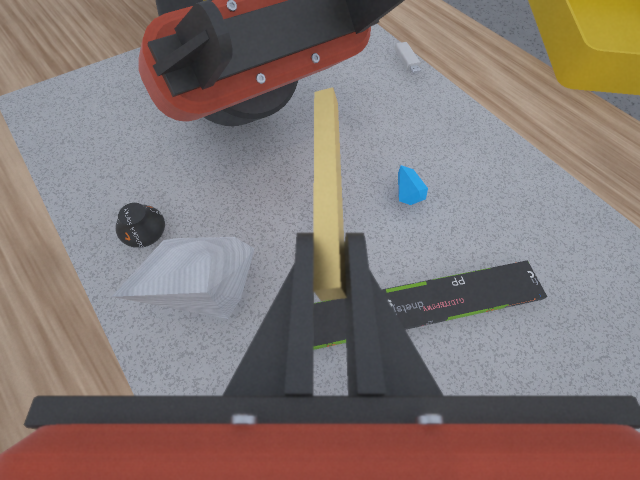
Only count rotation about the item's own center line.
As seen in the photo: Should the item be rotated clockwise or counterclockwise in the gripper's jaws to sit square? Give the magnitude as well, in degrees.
clockwise, 17°
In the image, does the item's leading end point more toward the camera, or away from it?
away
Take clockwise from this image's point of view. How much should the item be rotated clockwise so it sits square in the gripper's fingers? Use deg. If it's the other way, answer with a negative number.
17
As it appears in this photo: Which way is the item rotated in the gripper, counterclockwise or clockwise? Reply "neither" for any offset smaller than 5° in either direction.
counterclockwise
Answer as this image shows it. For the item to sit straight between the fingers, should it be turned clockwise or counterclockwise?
clockwise
